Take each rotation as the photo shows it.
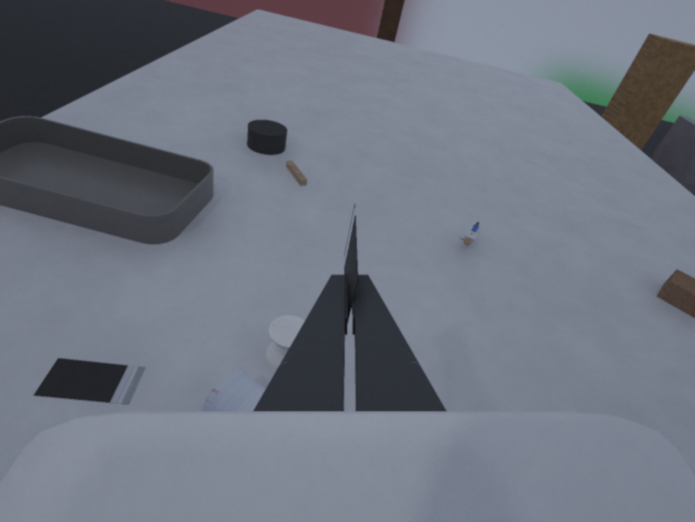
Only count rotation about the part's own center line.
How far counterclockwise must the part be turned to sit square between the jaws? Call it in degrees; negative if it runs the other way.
10
